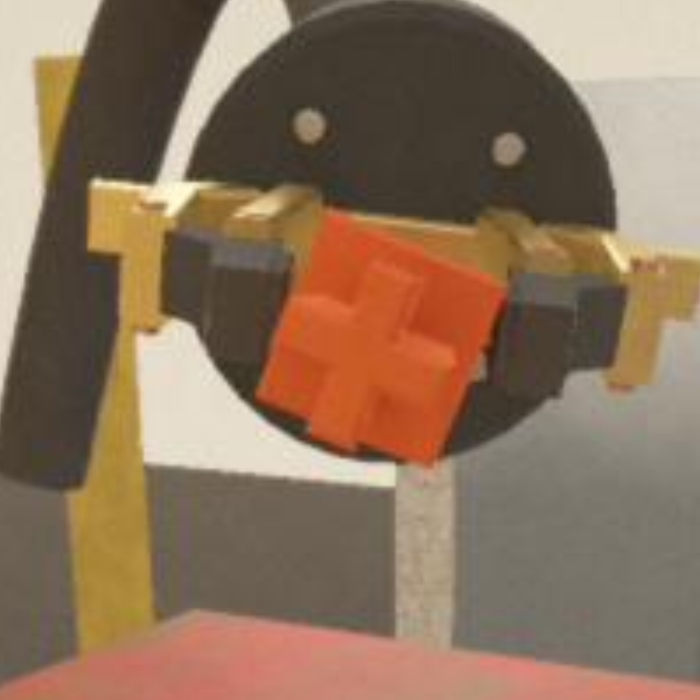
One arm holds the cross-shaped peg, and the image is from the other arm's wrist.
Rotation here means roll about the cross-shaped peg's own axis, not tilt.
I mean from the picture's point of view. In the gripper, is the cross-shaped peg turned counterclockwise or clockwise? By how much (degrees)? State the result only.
clockwise, 15.1 deg
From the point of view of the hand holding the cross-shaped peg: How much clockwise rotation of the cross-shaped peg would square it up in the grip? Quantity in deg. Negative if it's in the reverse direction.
15.1
